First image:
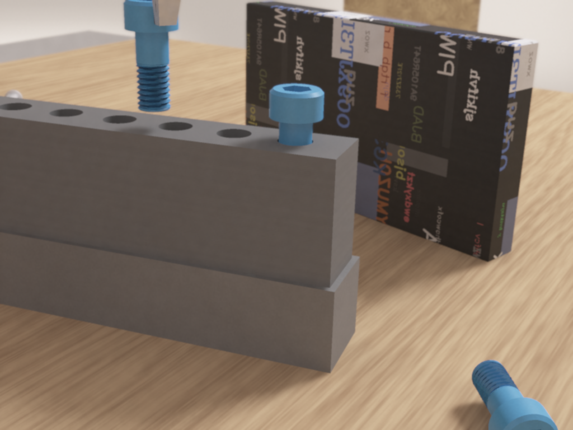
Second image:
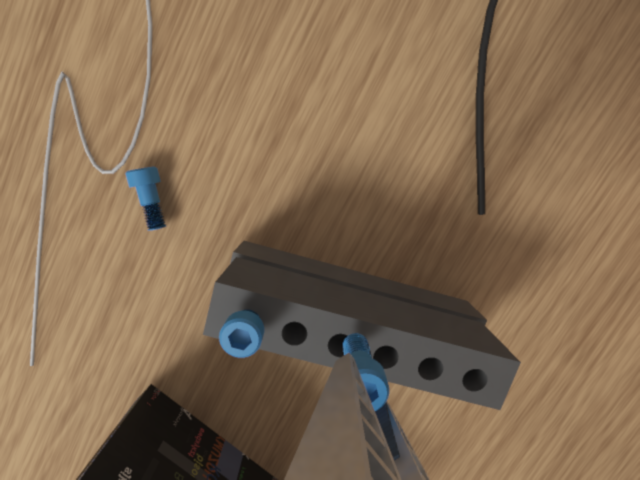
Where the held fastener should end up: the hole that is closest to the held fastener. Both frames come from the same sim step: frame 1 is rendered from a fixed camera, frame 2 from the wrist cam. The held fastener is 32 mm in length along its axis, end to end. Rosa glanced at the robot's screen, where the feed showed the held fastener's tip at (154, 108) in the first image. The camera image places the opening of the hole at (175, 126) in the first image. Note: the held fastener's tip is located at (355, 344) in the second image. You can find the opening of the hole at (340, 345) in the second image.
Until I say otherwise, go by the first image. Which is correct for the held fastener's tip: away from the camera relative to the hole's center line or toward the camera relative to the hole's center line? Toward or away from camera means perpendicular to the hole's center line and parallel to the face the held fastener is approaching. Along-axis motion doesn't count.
Toward
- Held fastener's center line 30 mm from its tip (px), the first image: (150, 5)
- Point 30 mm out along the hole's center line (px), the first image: (173, 26)
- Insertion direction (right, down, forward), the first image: [-0.03, 0.93, 0.36]
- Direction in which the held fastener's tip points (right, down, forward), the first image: [-0.03, 0.93, 0.36]
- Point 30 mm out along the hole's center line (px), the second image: (345, 389)
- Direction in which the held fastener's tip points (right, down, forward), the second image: [0.00, -0.21, 0.98]
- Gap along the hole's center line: 6.1 mm
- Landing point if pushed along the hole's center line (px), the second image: (354, 337)
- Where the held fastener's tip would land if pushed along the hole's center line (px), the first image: (154, 128)
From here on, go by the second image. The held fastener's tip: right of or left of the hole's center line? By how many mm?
Right, 6.0 mm
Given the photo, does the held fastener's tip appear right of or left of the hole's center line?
Right
